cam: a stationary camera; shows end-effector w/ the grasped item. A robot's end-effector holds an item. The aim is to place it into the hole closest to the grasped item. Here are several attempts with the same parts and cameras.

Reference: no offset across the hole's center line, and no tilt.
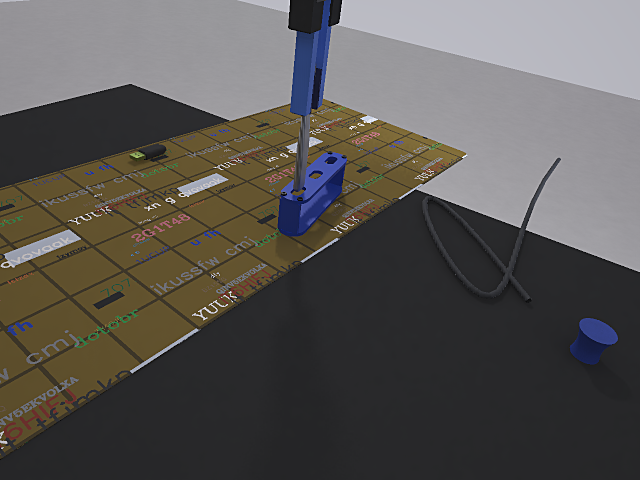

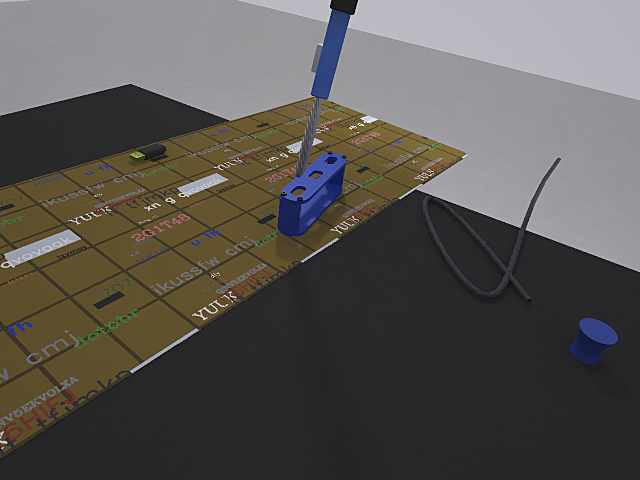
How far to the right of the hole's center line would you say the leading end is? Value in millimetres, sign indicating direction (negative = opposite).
-0.9
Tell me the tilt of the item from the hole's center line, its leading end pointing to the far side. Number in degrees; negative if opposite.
-3
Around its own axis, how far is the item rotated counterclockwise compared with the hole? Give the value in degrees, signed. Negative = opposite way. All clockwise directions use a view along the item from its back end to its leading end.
3
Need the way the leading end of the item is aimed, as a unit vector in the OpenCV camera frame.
[-0.25, 0.82, 0.51]

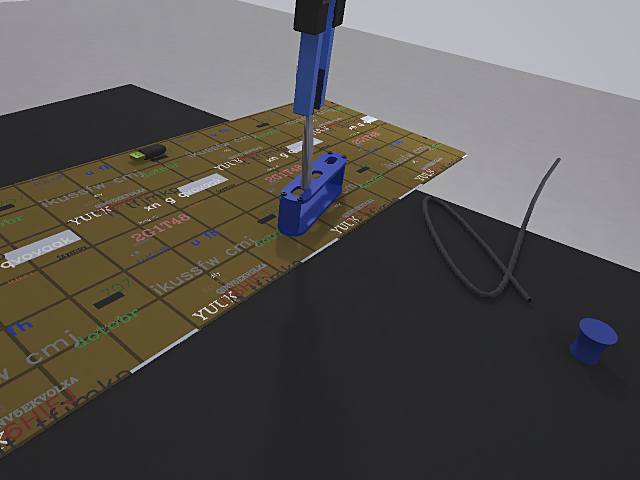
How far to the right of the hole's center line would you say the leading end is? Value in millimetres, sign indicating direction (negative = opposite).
6.8
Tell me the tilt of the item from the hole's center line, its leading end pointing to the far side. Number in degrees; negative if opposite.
1
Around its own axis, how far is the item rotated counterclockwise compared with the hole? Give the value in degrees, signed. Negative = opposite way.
3
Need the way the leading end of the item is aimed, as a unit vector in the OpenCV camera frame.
[-0.06, 0.82, 0.58]
